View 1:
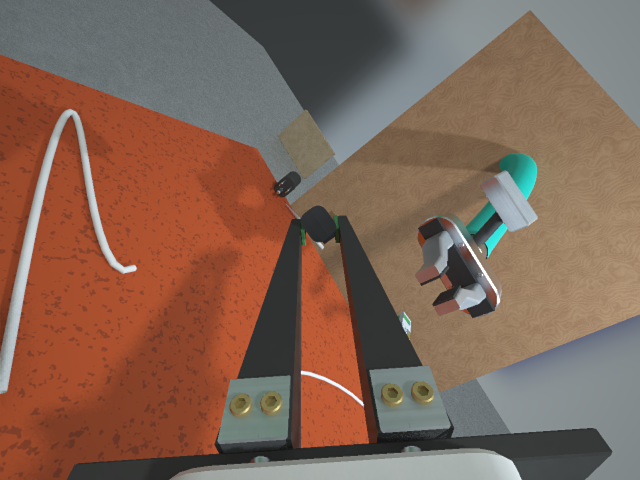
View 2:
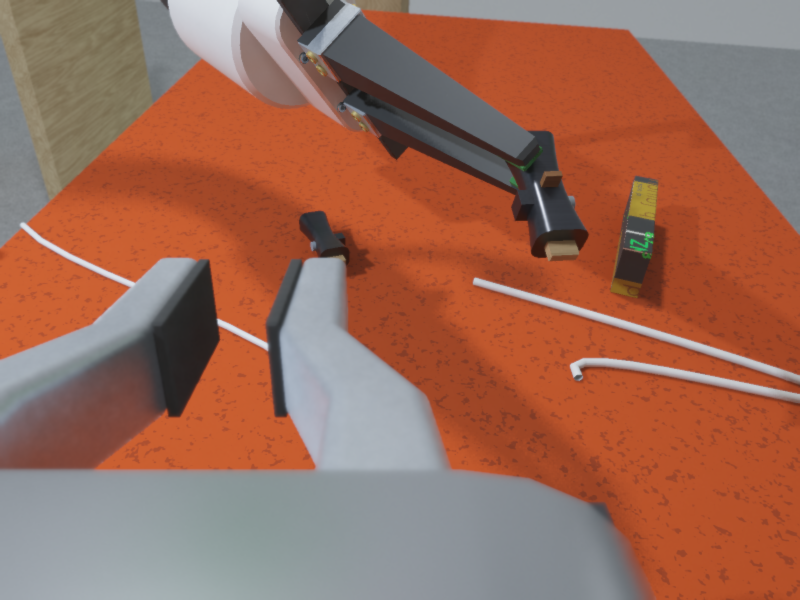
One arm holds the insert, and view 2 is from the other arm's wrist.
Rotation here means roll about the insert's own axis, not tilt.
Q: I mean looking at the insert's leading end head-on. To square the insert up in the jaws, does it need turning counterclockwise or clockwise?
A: Counterclockwise
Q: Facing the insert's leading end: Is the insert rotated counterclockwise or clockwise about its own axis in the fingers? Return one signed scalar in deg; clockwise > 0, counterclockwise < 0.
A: 32
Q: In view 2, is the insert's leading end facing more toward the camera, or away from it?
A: Toward
